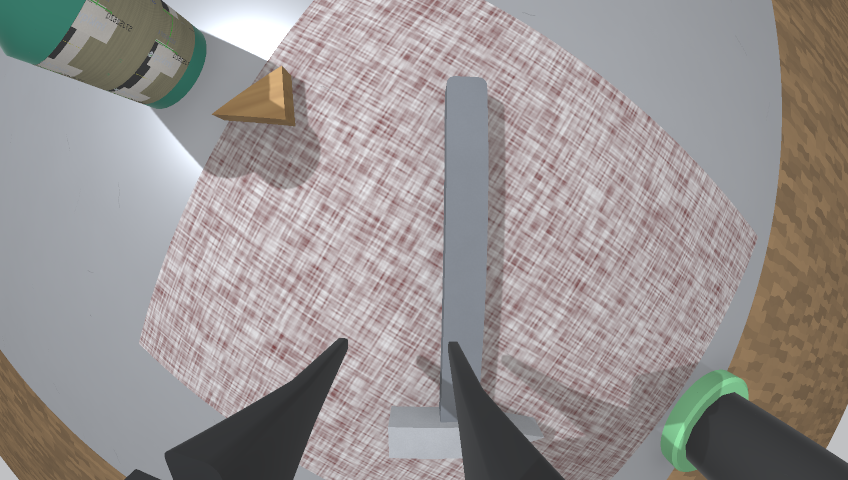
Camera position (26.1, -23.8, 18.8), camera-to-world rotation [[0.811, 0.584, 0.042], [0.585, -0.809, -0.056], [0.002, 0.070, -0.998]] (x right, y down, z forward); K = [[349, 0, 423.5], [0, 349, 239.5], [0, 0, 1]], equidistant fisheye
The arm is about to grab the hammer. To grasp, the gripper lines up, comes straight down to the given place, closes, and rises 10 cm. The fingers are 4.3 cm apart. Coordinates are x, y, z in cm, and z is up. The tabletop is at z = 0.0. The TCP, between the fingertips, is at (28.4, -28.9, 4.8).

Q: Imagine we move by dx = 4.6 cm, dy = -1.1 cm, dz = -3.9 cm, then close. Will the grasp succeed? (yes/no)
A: yes

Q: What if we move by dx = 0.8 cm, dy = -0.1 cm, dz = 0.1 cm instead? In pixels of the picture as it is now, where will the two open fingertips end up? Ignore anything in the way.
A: (362, 356) and (462, 358)

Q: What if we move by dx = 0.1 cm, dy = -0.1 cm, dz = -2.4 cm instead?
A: (359, 329) and (445, 332)

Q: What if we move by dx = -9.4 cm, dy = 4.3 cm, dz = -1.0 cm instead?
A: (247, 143) and (331, 138)

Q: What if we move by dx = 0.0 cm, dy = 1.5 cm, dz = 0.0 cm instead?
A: (366, 317) and (469, 319)
